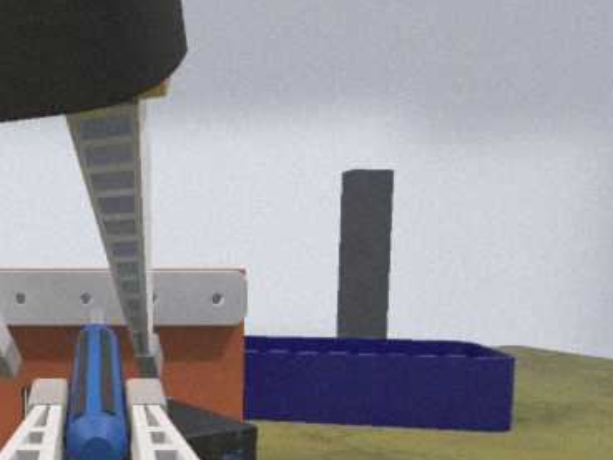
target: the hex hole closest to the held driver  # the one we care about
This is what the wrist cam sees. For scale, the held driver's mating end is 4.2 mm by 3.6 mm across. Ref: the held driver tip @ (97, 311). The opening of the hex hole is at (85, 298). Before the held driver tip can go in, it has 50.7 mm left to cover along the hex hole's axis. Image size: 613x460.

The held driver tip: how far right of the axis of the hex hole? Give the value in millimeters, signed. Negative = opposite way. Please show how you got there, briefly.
Tip at (97, 311), hex hole at (85, 298)
Gap along the axis ≈ 50.7 mm
Pushed straight in, it lands at (97, 302)
Its miss has a component of 11.8 px right
Scale that way ≈ 2.29 px/mm
Offset = 11.8 / 2.29 = 5.2 mm
Answer: 5.2
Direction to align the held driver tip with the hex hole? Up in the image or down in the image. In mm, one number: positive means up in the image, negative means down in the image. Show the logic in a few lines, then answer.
Tip at (97, 311), hex hole at (85, 298)
Gap along the axis ≈ 50.7 mm
Pushed straight in, it lands at (97, 302)
Its miss has a component of 4.1 px down in the image
Scale that way ≈ 2.29 px/mm
Offset = 4.1 / 2.29 = 1.8 mm
Answer: 1.8
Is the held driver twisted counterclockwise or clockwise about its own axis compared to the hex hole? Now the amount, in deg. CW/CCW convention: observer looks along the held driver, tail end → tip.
Hard to tell from this view: somewhere between 33 degrees clockwise and 7 degrees counterclockwise. A closer look or another angle would help.
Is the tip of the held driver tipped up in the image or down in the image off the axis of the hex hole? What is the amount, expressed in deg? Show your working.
Tip at (97, 311)
50 mm back along its center line: (97, 352)
If it were straight, that would be at (96, 324)
The difference has a component of 28.9 px down in the image
At about 3.54 px/mm, that's 28.9 / 3.54 = 8.2 mm
Its tail end leans asin(8.2 / 50) = 9° that way, so its tip points up in the image
Answer: up, 9 degrees
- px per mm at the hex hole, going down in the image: 2.3
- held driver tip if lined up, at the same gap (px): (82, 306)
